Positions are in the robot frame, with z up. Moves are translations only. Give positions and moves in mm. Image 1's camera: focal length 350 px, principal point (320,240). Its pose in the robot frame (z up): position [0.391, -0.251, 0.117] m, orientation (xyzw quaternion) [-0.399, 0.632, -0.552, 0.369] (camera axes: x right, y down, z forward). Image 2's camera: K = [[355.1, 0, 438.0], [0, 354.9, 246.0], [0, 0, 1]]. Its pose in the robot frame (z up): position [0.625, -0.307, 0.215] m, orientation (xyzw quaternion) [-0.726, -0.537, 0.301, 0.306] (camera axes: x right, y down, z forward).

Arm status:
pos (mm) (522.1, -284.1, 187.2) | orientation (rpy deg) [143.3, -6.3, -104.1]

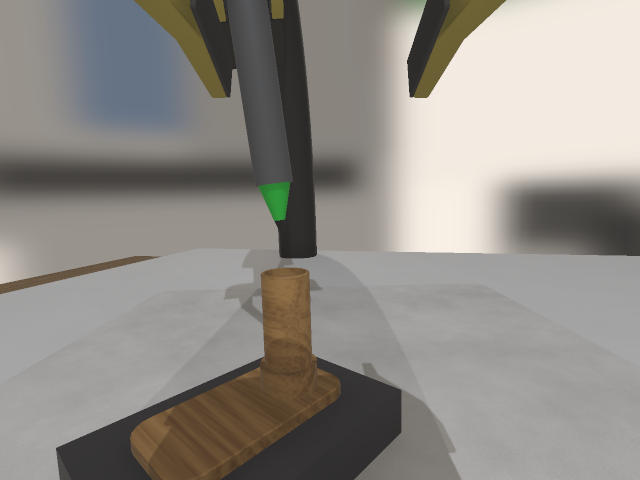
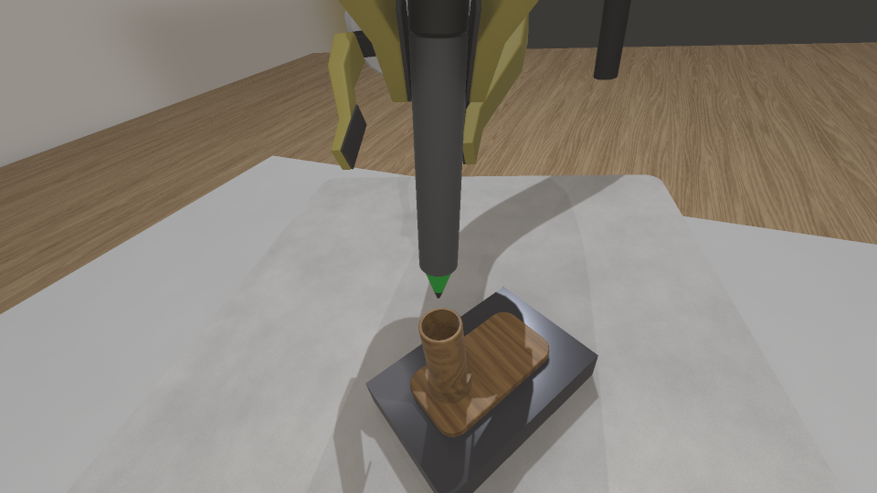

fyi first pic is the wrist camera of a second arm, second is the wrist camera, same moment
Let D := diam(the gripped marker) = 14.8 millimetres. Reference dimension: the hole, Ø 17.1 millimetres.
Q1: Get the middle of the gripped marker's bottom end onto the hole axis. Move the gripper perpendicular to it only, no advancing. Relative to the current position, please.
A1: (0.8, -1.2, 0.0)
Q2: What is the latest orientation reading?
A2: [143.3, -6.3, -104.1]
